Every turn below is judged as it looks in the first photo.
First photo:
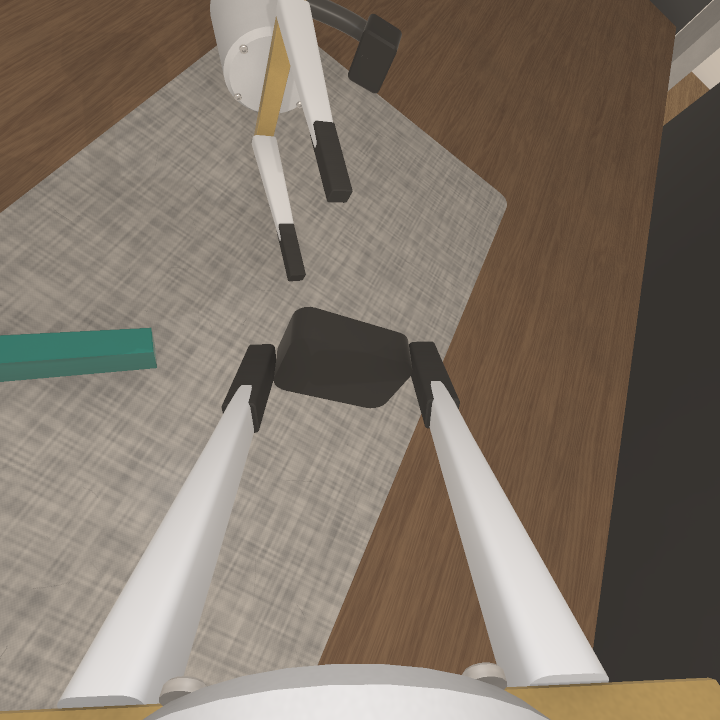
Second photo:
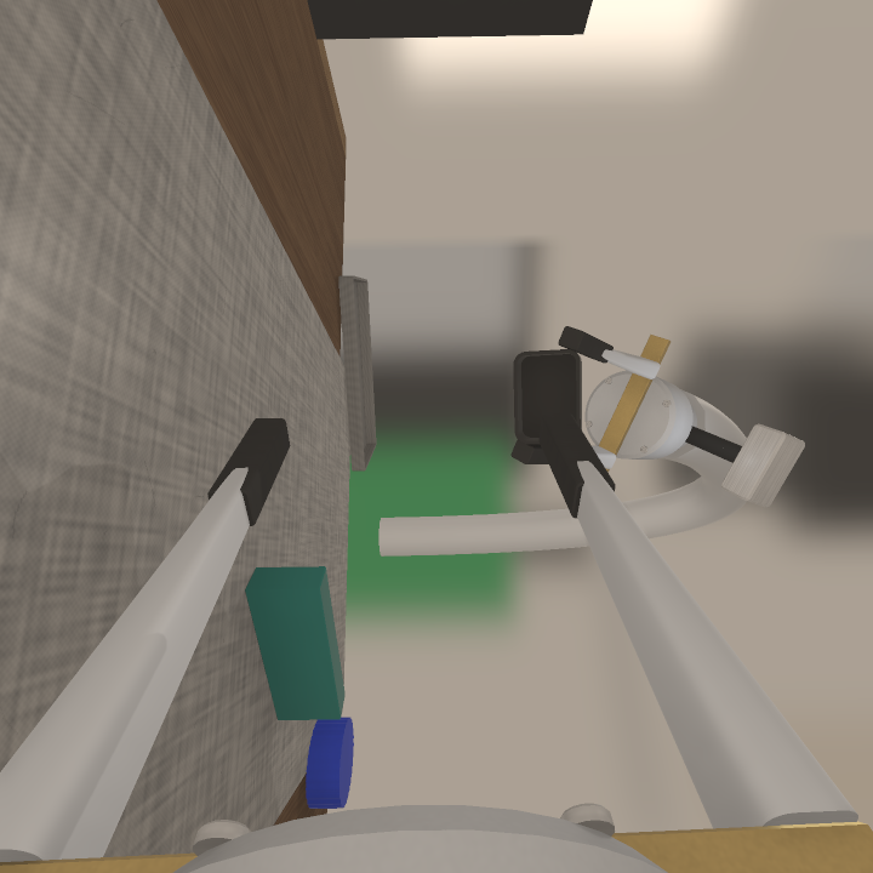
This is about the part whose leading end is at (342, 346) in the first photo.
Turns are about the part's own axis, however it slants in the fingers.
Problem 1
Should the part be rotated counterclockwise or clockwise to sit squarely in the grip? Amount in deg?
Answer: 24° counterclockwise

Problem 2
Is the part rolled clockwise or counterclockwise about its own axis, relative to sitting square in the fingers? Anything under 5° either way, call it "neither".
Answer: clockwise
